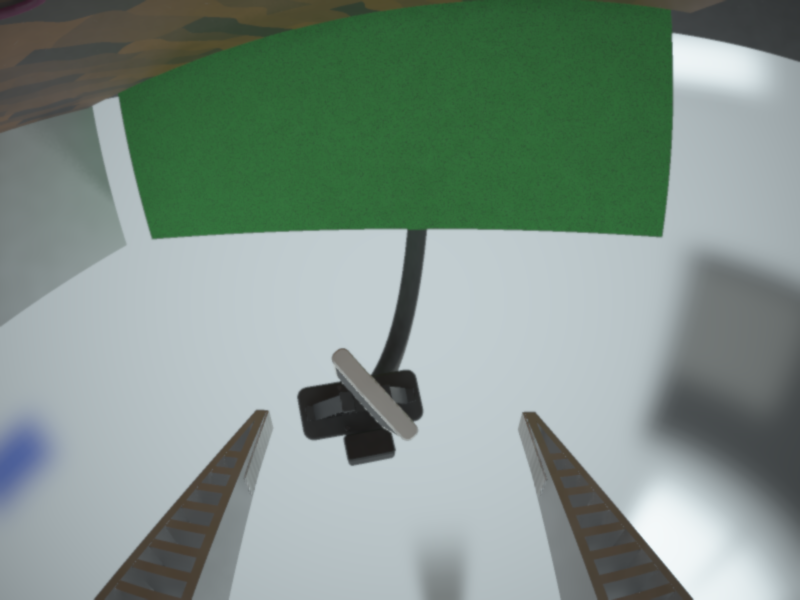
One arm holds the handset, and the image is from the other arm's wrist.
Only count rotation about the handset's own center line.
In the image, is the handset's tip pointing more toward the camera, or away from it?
toward
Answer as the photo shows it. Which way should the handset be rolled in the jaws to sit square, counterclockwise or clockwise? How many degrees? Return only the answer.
31° clockwise
